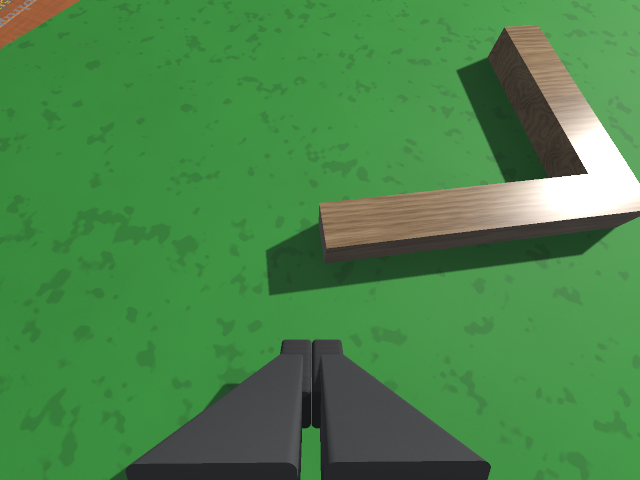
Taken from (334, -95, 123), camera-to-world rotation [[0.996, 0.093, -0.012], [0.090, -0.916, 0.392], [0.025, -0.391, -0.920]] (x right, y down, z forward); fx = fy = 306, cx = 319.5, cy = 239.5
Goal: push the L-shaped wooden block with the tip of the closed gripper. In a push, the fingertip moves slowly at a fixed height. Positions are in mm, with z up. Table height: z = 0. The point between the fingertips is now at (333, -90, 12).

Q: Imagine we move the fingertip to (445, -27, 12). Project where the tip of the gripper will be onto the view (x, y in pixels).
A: (594, 219)

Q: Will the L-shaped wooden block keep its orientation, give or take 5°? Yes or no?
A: Yes
